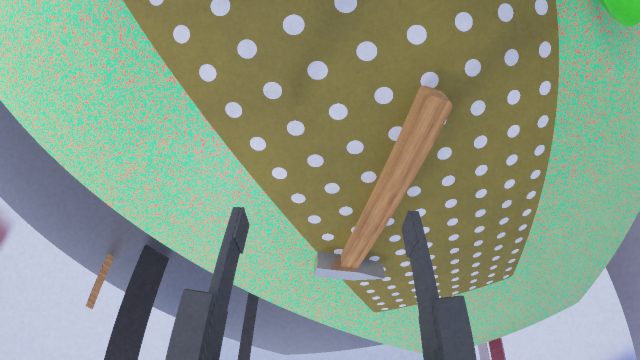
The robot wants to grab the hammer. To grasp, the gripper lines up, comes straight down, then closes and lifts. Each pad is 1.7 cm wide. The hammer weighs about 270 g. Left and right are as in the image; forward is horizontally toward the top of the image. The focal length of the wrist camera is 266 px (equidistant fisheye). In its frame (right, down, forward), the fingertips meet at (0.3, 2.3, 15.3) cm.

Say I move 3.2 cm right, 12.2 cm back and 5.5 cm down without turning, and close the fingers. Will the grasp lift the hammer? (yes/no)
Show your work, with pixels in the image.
Open fingertips: (310, 248) and (396, 248)
Their height above the table: 0.6 cm
Way in: clear.
The fingers overlap it by 1.0 cm from their tips.
Width at the pads: 2.2 cm
Once gripped, the pads press on it head-on.
Weight: about 270 g
Center of mass: (348, 260), 1.8 cm horizontally from the middle of where it's gripped
The pads can hold that.
Answer: yes

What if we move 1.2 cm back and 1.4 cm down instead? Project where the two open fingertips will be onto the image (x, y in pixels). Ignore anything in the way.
(254, 211) and (396, 214)

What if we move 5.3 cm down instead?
(263, 159) and (390, 162)
